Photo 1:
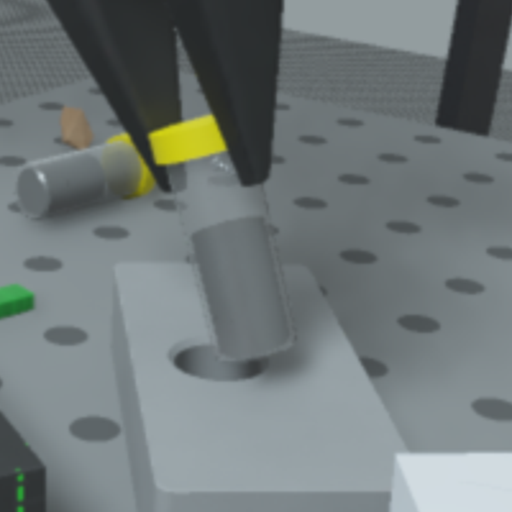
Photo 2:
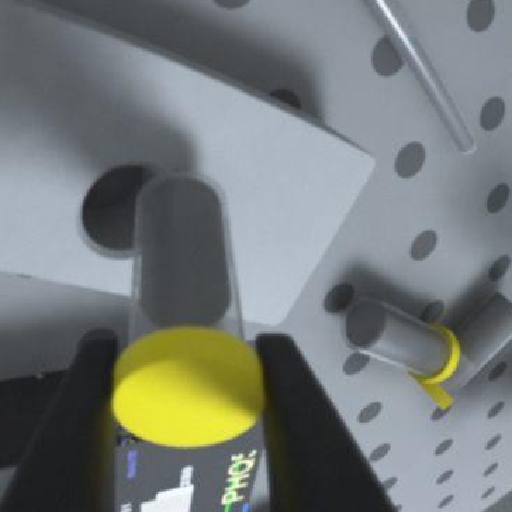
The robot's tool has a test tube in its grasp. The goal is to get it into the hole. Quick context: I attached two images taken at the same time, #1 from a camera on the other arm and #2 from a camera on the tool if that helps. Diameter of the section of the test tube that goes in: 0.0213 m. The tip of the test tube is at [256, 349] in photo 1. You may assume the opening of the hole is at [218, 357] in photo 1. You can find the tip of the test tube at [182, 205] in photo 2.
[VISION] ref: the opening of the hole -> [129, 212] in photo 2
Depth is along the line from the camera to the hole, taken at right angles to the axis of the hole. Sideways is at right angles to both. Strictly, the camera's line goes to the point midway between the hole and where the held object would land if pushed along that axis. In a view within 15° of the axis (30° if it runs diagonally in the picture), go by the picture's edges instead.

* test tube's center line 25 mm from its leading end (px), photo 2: [184, 278]
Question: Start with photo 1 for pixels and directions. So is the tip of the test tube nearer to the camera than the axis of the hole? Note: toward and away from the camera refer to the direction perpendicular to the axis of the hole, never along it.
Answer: yes
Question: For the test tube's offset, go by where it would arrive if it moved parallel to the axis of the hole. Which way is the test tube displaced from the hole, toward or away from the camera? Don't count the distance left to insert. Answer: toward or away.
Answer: toward
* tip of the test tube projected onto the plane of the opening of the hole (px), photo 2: [172, 193]
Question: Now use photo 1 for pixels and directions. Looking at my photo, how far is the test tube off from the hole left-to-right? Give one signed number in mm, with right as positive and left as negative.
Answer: +9.2 mm
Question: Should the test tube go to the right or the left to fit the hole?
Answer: It should go to the left.
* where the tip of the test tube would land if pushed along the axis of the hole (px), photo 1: [253, 373]
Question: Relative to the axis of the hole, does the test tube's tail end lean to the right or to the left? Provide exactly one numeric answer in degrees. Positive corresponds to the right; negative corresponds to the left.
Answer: -18.9
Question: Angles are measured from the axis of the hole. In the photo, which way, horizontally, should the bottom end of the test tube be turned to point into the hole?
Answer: Left
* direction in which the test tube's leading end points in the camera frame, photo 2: [-0.03, -0.76, 0.65]
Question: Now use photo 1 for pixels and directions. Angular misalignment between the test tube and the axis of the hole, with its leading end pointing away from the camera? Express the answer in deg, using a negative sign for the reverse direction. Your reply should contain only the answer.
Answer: -10.1
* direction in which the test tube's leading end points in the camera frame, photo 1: [0.26, 0.91, 0.32]
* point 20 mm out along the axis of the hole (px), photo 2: [156, 253]
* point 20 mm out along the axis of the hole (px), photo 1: [225, 285]
